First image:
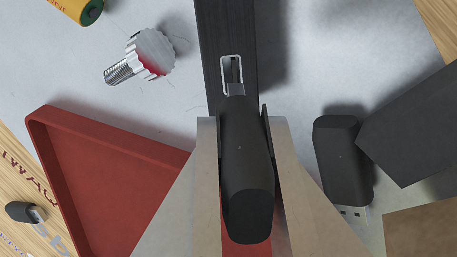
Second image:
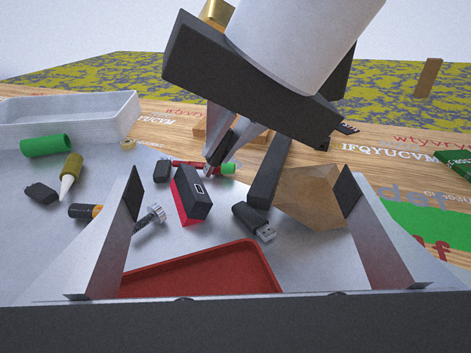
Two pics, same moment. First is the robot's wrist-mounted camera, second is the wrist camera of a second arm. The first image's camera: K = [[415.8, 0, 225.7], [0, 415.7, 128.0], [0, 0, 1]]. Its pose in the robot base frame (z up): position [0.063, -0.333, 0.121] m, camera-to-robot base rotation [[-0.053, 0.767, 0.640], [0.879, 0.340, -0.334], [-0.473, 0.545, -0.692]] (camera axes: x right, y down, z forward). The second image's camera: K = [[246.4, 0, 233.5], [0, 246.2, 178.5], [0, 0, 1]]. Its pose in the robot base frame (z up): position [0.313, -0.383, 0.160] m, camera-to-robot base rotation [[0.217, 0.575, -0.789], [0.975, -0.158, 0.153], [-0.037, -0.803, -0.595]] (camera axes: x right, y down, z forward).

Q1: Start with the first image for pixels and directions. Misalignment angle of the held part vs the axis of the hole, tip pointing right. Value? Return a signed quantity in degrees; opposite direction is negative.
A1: -1

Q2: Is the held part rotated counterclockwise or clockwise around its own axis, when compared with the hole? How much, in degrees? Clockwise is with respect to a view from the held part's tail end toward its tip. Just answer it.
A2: 7° clockwise

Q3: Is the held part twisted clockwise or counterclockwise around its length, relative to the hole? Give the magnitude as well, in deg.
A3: 7° clockwise

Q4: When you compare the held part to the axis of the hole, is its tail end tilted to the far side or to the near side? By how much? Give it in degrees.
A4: 2° to the near side

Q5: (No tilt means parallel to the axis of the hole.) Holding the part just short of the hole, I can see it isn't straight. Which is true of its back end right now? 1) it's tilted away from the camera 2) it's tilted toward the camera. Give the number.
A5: 2

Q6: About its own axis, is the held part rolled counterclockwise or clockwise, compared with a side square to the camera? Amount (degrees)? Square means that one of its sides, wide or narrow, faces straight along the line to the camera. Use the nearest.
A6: 9° clockwise

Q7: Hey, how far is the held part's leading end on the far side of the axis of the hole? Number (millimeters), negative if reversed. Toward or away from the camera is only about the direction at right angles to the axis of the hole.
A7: -0.2

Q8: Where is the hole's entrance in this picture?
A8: (231, 75)

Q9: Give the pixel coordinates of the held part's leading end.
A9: (234, 101)

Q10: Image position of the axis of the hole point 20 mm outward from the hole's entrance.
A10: (236, 109)

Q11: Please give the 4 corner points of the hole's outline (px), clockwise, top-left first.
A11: (221, 57), (238, 56), (241, 91), (225, 93)

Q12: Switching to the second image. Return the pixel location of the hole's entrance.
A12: (199, 188)

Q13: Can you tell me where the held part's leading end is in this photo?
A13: (205, 174)

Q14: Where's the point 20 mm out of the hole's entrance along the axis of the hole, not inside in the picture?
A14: (207, 170)

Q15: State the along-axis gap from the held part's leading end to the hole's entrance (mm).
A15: 16.1

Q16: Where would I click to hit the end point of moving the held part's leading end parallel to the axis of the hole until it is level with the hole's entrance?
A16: (198, 188)

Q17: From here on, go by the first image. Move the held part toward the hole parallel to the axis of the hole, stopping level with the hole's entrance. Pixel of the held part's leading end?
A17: (231, 74)
